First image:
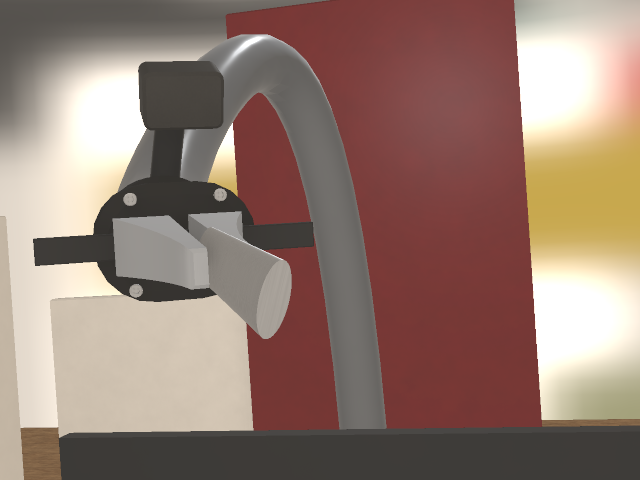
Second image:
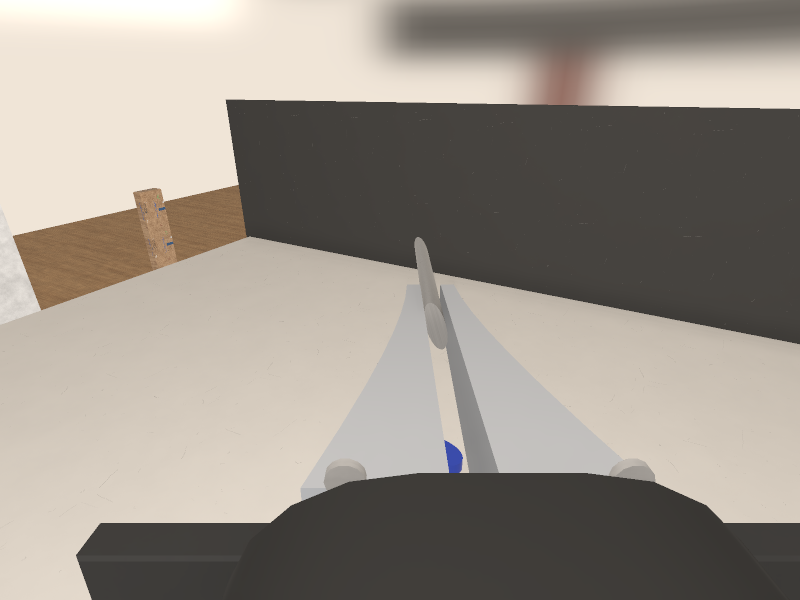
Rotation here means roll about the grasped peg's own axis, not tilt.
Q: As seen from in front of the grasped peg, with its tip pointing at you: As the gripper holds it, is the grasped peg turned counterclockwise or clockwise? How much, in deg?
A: 17 degrees clockwise
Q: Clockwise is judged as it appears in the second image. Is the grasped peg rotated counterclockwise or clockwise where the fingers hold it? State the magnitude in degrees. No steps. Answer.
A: 17 degrees counterclockwise
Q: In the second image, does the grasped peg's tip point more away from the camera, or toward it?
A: away
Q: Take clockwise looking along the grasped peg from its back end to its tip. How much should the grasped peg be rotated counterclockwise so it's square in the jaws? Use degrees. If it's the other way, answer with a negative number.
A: -17
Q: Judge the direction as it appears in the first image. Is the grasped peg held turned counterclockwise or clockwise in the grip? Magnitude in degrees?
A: 17 degrees clockwise
